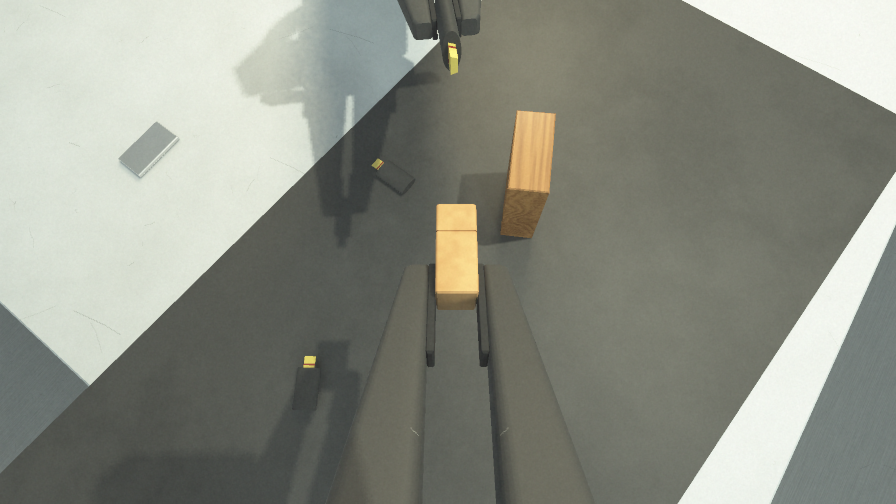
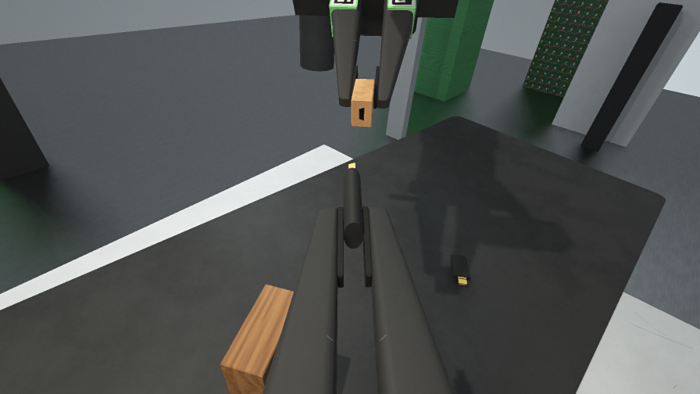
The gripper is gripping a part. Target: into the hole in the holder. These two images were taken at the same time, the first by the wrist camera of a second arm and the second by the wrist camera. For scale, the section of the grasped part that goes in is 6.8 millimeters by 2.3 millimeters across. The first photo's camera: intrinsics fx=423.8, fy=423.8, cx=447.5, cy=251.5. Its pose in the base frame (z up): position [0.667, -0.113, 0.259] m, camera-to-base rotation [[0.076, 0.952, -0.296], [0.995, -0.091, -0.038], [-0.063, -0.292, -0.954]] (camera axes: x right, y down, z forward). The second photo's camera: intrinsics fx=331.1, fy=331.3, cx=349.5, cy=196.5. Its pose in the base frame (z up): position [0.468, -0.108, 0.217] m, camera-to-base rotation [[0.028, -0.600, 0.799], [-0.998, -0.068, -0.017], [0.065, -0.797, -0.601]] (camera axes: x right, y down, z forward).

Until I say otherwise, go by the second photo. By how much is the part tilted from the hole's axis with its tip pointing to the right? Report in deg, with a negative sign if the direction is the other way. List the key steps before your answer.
Tip at (351, 169)
30 mm back along its center line: (353, 235)
If it were straight, that would be at (342, 229)
The difference has a component of 12.2 px to the right
At about 3.21 px/mm, that's 12.2 / 3.21 = 3.8 mm
Its rear end leans asin(3.8 / 30) = 7° that way, so its tip points to the left
Final answer: -7
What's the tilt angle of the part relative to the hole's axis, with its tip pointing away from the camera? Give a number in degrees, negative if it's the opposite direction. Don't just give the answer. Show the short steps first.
If it were straight, the part would be seen about 39° from end-on
It's seen about 44° from end-on
Its rear end leans 44 - 39 = 5° further from the camera, so its tip points nearer to the camera
Final answer: -5
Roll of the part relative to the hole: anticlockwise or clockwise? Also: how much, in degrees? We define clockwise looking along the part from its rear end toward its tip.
1° clockwise
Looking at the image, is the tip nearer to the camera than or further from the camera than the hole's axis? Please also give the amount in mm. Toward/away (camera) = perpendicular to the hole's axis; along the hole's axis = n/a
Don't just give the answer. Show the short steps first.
The second photo: tip at (351, 169), hole at (361, 114)
The first photo: tip at (454, 65), hole at (455, 217)
Let g be the gap along the axis, d the offset away from the second photo's camera, and s the offset to the right in the second photo
s ≈ -0.5 mm
In the second photo it looks 20.3 mm out along the axis: 0.49 g + 0.87 d = 20.3
In the first photo it looks 46.7 mm out along the axis: 0.88 g - 0.47 d - 0.05 s = 46.7
Solving: g = 50.4 mm, d = -5.0 mm
Final answer: 5.0 mm nearer
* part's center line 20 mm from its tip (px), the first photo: (446, 25)
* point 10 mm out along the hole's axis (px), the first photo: (455, 186)
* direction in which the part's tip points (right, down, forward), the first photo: [0.12, 0.87, -0.48]
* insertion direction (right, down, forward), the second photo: [0.10, -0.68, 0.72]
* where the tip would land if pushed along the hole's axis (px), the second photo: (362, 104)
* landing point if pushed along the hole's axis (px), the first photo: (455, 207)
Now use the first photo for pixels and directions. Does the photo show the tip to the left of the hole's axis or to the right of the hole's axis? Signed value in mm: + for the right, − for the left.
0.0
